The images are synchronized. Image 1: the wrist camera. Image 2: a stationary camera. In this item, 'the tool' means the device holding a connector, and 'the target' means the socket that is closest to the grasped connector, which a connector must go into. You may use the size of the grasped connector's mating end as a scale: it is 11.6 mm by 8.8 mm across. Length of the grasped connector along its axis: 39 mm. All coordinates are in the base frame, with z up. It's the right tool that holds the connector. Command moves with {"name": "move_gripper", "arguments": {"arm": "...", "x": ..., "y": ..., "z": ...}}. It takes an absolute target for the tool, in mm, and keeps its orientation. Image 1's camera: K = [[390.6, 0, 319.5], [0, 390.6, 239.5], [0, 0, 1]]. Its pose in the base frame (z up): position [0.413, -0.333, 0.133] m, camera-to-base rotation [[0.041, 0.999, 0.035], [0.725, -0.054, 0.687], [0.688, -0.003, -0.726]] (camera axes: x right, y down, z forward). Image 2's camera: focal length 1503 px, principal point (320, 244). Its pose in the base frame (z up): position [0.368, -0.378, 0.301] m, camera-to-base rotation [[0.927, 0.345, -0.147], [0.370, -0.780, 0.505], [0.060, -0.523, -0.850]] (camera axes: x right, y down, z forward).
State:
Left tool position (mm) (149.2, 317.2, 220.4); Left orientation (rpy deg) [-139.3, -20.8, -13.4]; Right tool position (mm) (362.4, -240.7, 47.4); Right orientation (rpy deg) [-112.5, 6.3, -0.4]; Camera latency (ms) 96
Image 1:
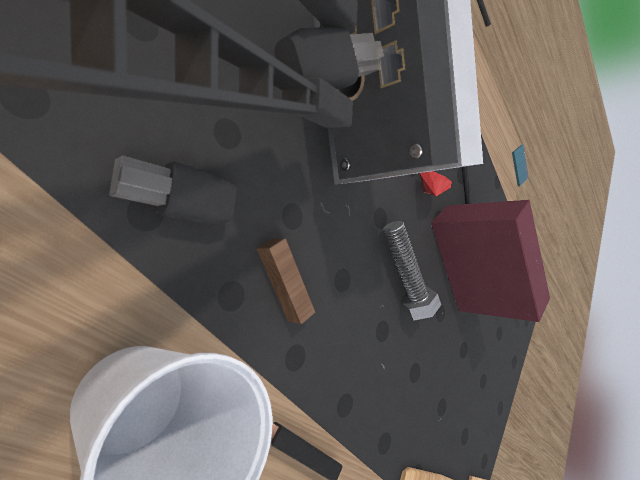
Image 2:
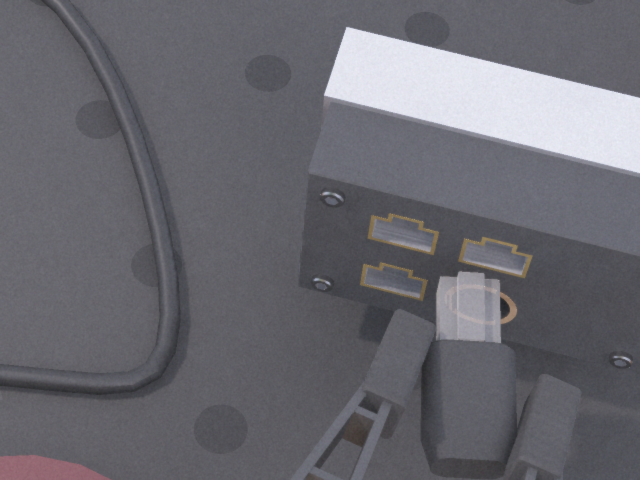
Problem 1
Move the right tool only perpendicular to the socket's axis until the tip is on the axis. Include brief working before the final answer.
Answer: Now at (362.4, -240.7, 47.4)
Move by (3.8, 0.5, 3.2)
x: 362.4 + 3.8 = 366.2
y: -240.7 + 0.5 = -240.2
z: 47.4 + 3.2 = 50.6
=> {"name": "move_gripper", "arguments": {"arm": "right", "x": 366.2, "y": -240.2, "z": 50.6}}
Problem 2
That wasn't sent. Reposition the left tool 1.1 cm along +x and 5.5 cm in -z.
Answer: {"name": "move_gripper", "arguments": {"arm": "left", "x": 160.2, "y": 317.2, "z": 165.4}}
